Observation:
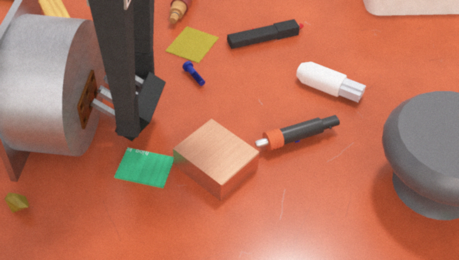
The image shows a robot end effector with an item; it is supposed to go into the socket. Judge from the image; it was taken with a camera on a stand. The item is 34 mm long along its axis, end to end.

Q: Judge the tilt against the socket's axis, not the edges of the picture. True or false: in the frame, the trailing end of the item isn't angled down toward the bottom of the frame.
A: False

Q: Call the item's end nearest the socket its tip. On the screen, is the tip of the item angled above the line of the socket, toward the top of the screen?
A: Yes

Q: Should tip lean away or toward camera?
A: away

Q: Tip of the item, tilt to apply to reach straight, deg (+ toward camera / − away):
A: -22°

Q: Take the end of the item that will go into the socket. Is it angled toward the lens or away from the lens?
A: Toward the lens

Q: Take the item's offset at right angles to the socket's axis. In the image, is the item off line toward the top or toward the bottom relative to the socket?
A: Toward the top

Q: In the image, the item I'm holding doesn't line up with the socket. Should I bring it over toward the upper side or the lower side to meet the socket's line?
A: lower

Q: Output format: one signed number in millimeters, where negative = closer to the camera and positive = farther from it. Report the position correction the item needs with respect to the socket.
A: -7.0

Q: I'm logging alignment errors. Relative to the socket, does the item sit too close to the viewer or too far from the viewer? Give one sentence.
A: It sits too far from the viewer.

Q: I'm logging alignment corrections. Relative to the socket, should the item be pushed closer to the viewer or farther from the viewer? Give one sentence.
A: It should be pushed closer to the viewer.
